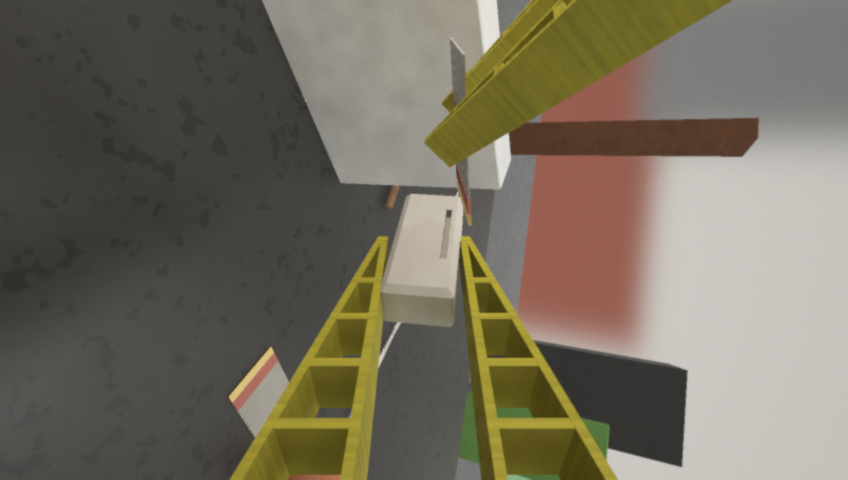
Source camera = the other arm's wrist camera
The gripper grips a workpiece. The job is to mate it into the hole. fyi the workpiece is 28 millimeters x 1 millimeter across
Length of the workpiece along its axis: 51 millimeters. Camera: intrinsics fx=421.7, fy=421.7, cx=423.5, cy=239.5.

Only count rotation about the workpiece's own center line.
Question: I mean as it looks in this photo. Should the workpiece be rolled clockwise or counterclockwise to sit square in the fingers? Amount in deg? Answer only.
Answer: Clockwise, 16 degrees
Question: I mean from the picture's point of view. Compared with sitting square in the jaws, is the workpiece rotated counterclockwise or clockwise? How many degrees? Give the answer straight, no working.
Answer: Counterclockwise, 16 degrees
